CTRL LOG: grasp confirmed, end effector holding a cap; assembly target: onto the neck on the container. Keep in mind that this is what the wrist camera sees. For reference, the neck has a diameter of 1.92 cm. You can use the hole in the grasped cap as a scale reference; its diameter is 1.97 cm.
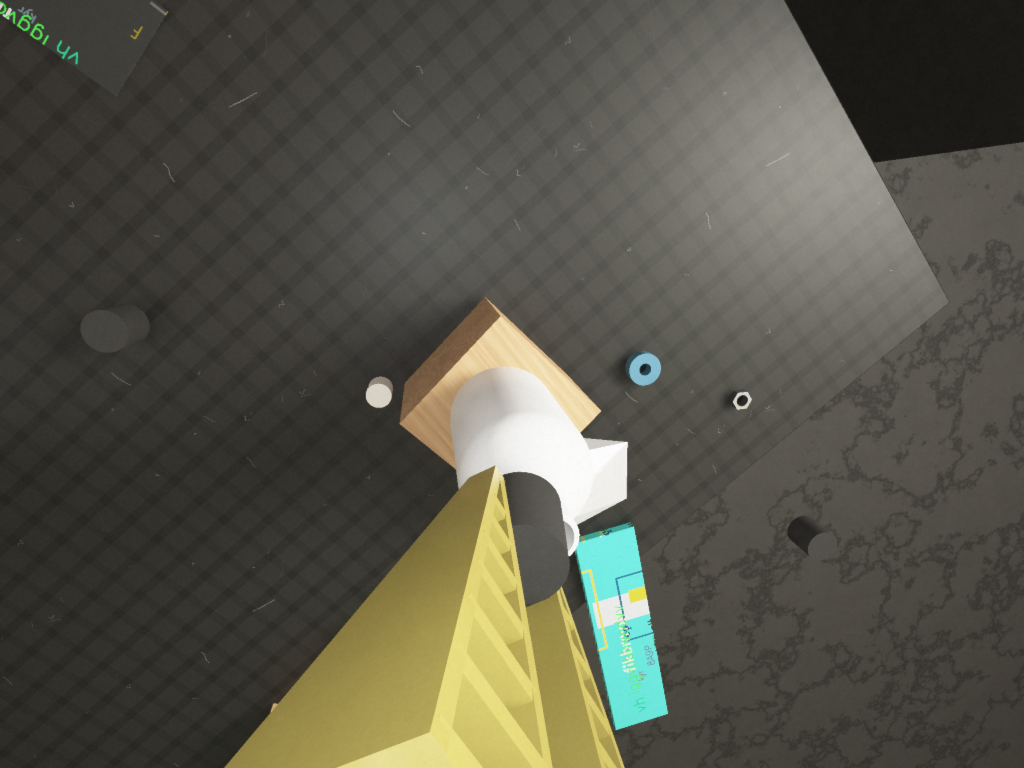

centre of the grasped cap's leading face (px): (519, 507)
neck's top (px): (551, 539)
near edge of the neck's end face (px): (543, 515)
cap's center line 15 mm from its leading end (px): (520, 538)
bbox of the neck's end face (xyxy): [523, 513, 579, 564]
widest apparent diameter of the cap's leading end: 83 px
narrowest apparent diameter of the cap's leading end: 70 px
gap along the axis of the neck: 15.7 mm
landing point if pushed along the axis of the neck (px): (511, 484)
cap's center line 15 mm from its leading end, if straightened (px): (528, 534)
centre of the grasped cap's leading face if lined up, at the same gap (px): (562, 566)
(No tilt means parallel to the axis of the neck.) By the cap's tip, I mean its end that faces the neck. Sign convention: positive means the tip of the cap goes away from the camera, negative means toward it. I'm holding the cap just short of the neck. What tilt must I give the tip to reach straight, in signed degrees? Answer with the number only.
2
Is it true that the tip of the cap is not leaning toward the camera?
No
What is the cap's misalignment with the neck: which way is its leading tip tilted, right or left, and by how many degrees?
Right, 10 degrees
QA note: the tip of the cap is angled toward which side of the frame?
Right
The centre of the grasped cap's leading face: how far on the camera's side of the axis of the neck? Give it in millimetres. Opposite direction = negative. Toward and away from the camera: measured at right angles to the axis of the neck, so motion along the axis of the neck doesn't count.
24.4
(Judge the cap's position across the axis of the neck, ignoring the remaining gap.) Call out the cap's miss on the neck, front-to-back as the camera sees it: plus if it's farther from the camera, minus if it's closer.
-24.4 mm
